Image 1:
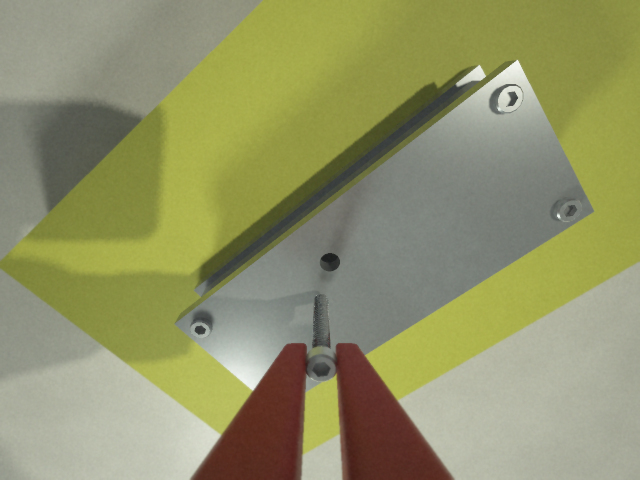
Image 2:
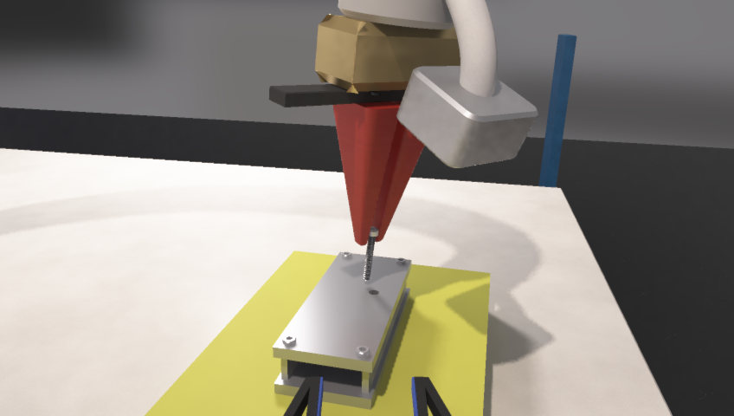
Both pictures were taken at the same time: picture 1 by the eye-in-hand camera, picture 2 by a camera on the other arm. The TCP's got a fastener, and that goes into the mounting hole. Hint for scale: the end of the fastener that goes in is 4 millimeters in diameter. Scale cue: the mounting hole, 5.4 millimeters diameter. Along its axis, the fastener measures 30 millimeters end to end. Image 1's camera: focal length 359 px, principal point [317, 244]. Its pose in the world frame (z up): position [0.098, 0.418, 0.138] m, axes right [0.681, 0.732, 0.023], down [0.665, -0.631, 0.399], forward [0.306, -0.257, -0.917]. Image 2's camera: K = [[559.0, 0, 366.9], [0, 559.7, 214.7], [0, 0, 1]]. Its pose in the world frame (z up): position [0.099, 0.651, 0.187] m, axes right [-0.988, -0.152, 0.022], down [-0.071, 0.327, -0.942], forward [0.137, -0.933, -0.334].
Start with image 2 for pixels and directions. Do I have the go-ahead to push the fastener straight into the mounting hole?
Not yet. Swing the fastener's tail end 5 deg to the left and 4 deg away from the viewer, pivoting on its tip. Shift the fastener 4.3 mm to the right and 9.0 mm toward the viewer. Then guide it straight in.
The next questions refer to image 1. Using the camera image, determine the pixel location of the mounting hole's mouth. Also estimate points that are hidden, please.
[329, 262]
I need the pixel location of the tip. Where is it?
[321, 300]
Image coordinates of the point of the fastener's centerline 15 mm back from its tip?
[321, 329]
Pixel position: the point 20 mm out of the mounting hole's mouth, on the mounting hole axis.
[334, 303]
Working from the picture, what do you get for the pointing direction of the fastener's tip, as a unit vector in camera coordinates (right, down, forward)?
[0.01, -0.29, 0.96]
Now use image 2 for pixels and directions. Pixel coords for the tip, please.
[366, 278]
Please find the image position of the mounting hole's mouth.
[374, 292]
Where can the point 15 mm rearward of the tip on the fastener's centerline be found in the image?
[369, 254]
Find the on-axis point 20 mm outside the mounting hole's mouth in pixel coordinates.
[375, 257]
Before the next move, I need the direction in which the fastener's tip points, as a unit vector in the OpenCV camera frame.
[-0.12, 0.91, 0.40]
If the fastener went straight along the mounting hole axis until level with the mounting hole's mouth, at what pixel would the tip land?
[366, 284]
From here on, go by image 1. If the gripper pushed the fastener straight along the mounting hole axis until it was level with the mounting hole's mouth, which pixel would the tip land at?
[320, 293]
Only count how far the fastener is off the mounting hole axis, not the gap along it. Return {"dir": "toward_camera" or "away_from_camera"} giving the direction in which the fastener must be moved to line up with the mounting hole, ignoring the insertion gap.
{"dir": "toward_camera"}
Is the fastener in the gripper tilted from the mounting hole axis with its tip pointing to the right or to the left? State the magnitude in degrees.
1 deg right
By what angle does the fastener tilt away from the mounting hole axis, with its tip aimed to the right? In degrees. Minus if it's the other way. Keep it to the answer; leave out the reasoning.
1
